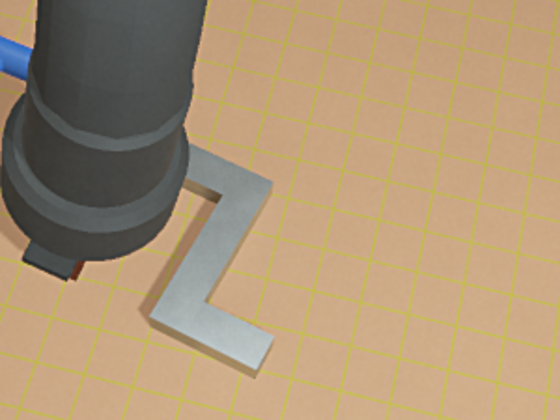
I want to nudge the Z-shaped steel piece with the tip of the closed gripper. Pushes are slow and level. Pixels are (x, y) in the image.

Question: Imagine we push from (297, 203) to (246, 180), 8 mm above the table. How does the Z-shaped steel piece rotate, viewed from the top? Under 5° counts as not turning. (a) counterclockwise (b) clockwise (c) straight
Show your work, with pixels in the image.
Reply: In the image, it goes mostly left.
The center of mass is at (213, 252).
The push's line passes above the center of mass.
Pushing left, above the center of mass, turns it counterclockwise.
Answer: a
